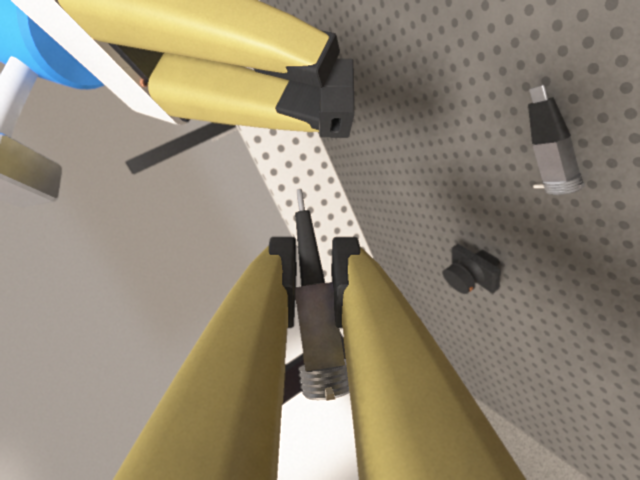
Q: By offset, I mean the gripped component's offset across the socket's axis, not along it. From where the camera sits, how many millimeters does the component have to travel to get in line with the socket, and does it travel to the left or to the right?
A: 15 mm, to the right
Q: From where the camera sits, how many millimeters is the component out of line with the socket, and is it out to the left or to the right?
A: 15 mm, to the left
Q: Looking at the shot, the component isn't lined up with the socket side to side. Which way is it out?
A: Left
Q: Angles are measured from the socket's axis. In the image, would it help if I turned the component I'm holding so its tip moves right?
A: Yes
